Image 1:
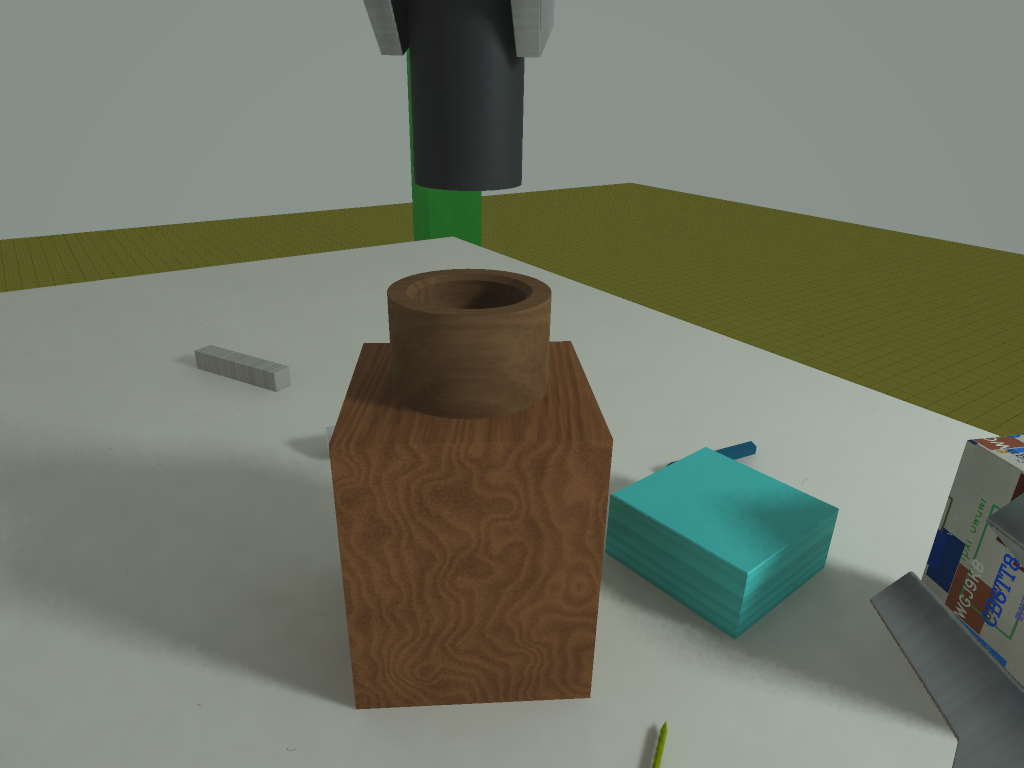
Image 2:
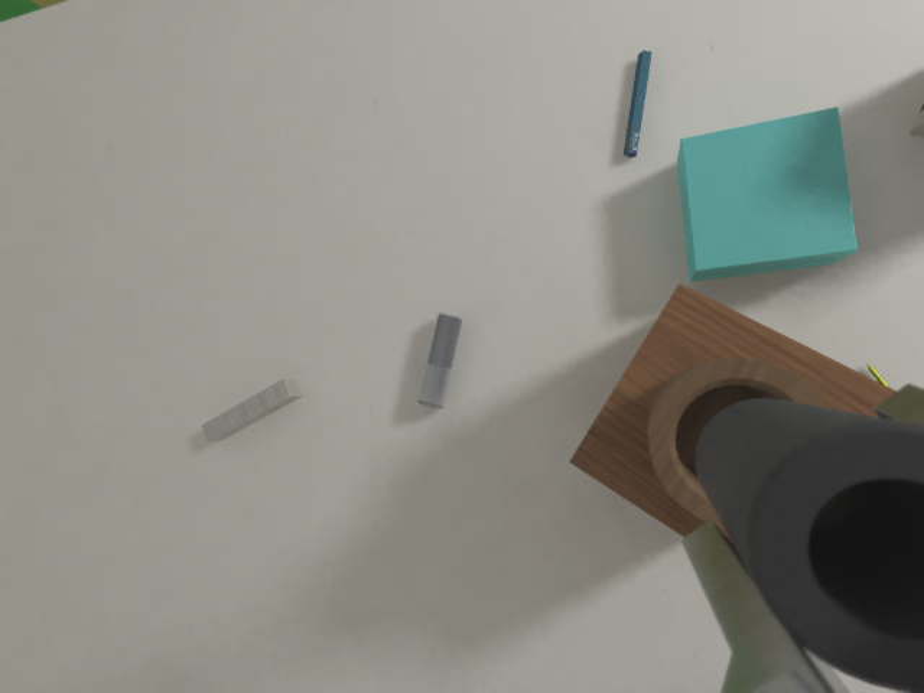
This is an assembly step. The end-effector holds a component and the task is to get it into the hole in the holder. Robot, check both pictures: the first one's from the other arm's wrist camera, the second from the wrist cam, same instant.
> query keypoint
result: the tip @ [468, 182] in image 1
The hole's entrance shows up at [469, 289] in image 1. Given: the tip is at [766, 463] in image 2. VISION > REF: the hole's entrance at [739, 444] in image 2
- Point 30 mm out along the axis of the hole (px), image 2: [761, 459]
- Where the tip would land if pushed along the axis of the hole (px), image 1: [469, 290]
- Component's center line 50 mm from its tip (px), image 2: [839, 515]
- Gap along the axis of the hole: 33.7 mm
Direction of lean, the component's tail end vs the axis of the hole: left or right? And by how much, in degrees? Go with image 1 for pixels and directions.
0°
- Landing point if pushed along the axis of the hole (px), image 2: [741, 446]
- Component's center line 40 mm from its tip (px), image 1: [467, 35]
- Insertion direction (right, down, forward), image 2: [0.32, 0.05, 0.94]
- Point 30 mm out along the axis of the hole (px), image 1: [469, 194]
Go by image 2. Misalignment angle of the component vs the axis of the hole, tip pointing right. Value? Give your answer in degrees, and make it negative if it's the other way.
0
